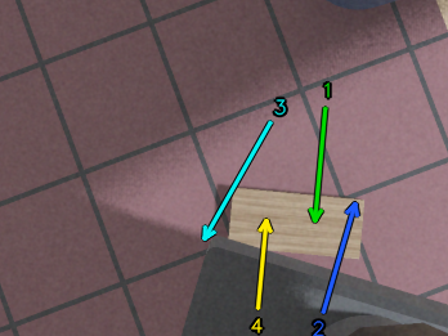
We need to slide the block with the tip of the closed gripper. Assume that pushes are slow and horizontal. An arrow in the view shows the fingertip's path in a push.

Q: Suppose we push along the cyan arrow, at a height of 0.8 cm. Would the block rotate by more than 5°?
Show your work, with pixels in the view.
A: The push goes from (270, 122) to (204, 238).
In the view, it goes mostly down.
The center of mass is at (295, 222).
The push's line passes left of the center of mass.
Pushing down, left of the center of mass, turns it counterclockwise.
Answer: Yes.
